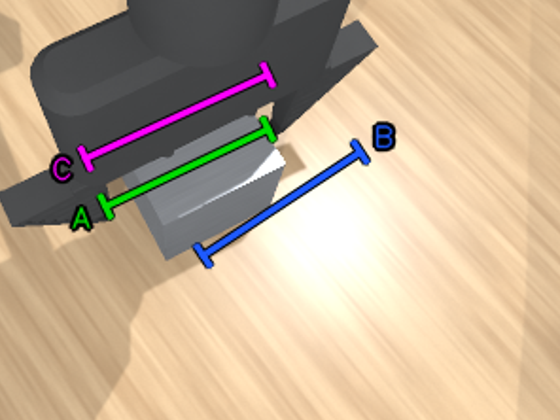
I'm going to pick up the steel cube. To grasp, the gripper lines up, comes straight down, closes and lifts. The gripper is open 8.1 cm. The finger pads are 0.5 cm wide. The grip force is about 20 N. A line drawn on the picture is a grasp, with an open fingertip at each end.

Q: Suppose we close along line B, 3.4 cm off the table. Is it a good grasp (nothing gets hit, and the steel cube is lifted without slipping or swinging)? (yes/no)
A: no
